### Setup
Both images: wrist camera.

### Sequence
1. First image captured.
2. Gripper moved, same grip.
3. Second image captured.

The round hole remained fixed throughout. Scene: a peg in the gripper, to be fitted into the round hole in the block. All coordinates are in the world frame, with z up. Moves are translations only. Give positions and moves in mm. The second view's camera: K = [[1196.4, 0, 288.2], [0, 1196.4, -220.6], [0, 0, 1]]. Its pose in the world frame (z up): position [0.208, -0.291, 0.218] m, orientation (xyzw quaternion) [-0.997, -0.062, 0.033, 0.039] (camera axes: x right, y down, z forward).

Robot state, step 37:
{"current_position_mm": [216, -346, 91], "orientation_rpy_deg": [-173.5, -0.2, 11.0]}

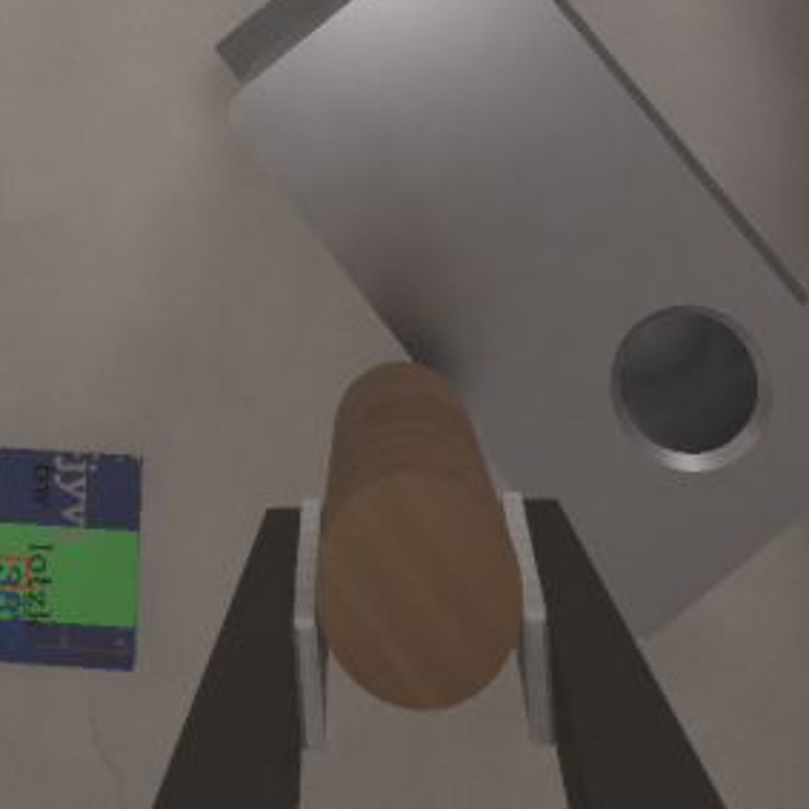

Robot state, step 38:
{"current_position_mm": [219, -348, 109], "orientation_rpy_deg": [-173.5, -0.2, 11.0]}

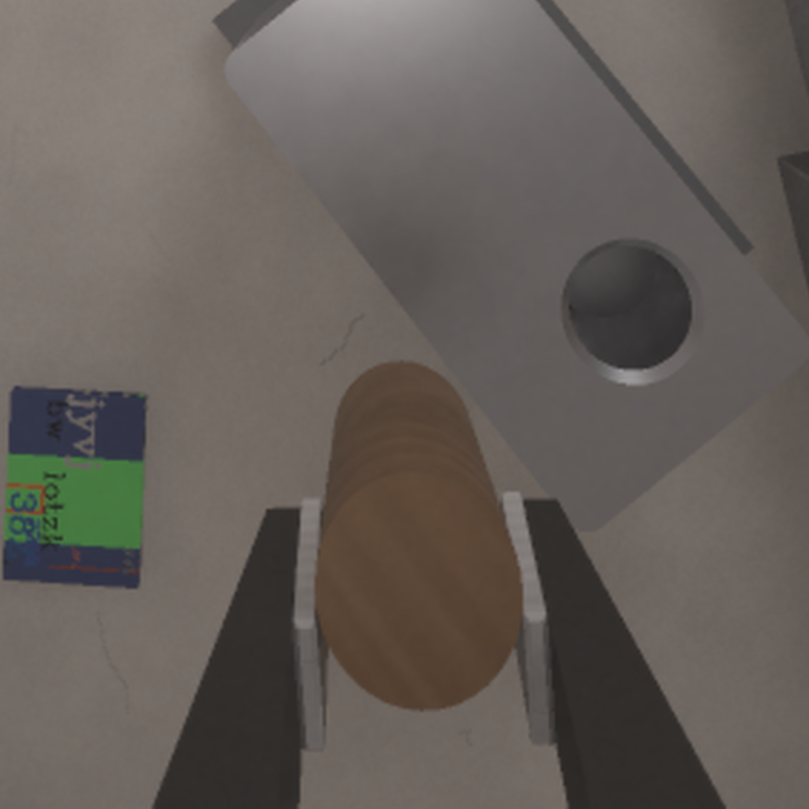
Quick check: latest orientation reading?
[-173.5, -0.2, 11.0]
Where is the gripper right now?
[219, -348, 109]
